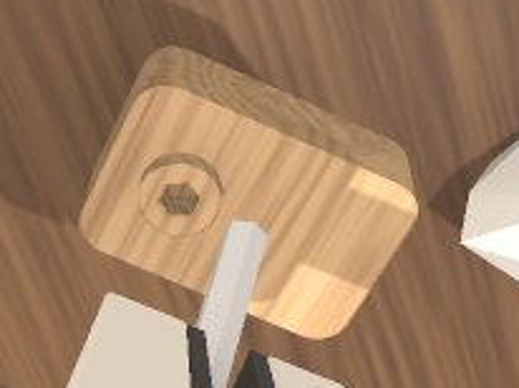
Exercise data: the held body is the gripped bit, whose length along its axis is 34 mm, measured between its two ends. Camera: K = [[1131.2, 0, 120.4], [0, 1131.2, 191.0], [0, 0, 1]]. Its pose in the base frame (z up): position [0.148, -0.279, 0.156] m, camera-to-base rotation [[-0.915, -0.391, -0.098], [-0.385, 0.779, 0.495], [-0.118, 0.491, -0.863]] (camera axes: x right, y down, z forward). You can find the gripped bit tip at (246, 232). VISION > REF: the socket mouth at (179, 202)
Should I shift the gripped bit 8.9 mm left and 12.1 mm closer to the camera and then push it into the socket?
No. That move goes the wrong way. Swing the gripped bit's tail end 9 degrees right and 16 degrees closer to the camera, pivoting on its leading end. Roll it 3 degrees clockwise, as seen from its tail end. Move the gripped bit 8.9 mm left and 12.1 mm farther from the camera. Then slide it straight in.
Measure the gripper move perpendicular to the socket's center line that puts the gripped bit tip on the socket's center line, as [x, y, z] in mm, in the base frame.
[4.1, 14.4, 0.0]
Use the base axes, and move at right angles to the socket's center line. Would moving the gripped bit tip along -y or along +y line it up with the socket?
+y
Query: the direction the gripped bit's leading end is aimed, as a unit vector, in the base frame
[-0.06, -0.31, -0.95]
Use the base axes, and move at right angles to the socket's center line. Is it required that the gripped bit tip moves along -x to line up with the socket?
No
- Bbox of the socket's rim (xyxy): [159, 186, 198, 217]
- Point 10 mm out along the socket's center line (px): (173, 239)
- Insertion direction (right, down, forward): [0.12, -0.49, 0.86]
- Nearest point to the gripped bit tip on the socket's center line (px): (163, 310)
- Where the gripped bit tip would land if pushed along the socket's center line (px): (250, 131)
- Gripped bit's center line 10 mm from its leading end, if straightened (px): (244, 281)
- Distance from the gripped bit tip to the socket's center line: 15.0 mm
